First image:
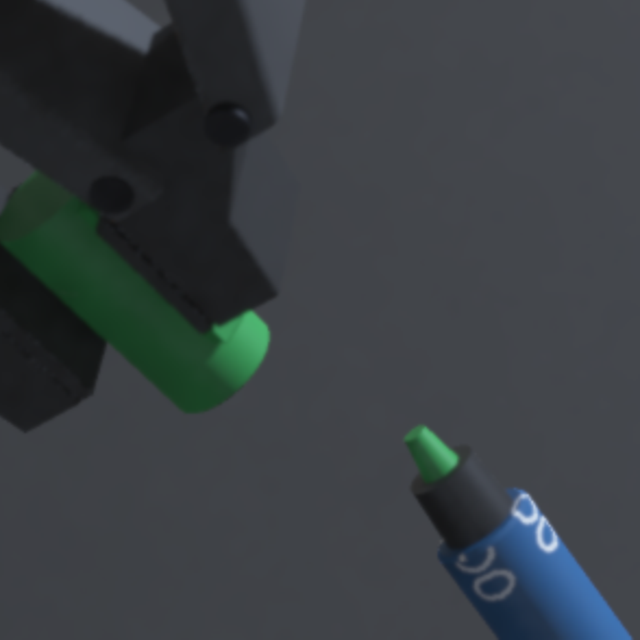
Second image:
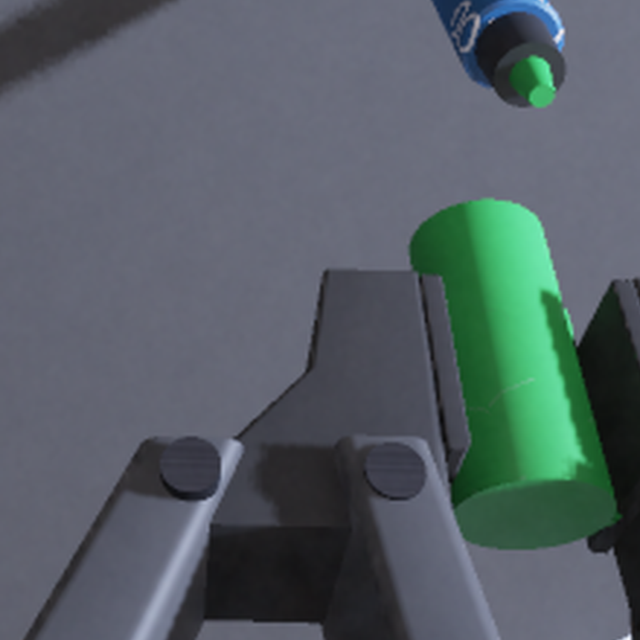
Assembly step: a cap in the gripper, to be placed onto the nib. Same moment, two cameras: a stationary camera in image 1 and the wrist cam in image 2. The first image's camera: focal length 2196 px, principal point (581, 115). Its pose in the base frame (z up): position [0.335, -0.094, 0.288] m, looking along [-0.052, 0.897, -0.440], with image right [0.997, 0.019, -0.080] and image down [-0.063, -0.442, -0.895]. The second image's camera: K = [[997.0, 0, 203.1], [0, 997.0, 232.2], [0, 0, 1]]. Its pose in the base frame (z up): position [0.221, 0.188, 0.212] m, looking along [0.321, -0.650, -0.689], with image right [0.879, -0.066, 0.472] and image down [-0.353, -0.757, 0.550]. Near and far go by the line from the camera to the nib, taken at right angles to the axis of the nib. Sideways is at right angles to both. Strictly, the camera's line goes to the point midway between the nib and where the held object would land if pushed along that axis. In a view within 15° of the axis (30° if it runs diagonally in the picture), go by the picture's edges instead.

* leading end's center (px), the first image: (223, 367)
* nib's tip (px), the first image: (414, 433)
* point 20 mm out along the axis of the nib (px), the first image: (317, 301)
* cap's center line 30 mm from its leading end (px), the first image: (45, 196)
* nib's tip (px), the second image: (541, 96)
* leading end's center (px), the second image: (474, 242)
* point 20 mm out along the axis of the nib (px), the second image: (595, 185)
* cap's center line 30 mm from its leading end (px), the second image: (531, 511)
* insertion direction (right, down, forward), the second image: [0.01, -0.56, 0.83]
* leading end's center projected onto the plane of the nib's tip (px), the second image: (438, 145)
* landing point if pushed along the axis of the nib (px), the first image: (325, 502)
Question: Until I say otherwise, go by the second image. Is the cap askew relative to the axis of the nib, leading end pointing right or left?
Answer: right
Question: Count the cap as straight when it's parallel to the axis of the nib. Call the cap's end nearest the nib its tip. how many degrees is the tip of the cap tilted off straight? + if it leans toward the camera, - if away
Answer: +12°
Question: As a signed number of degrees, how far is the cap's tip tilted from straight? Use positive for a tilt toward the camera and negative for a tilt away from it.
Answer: +12°
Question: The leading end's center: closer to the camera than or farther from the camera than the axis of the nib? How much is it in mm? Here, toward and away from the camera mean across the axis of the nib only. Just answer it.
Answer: farther, 0.2 mm
